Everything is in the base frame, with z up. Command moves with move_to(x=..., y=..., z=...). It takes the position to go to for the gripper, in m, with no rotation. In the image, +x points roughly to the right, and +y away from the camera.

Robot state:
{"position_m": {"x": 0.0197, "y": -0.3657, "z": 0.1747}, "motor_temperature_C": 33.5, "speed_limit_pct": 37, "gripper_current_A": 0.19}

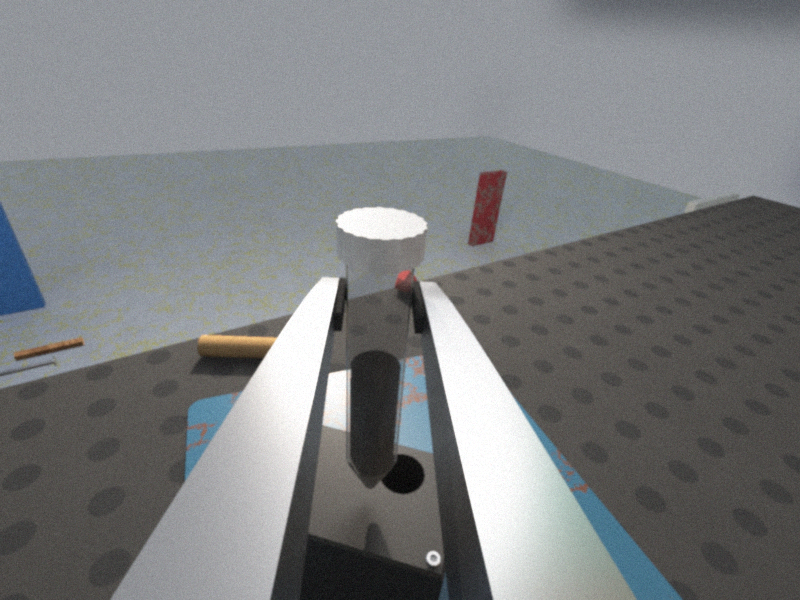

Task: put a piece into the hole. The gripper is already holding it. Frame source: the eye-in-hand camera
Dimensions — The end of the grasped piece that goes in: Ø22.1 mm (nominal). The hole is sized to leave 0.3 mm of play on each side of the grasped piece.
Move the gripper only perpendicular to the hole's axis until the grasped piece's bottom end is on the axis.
move_to(x=0.0347, y=-0.3527, z=0.1747)
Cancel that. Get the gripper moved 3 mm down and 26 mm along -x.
move_to(x=-0.0063, y=-0.3657, z=0.1717)
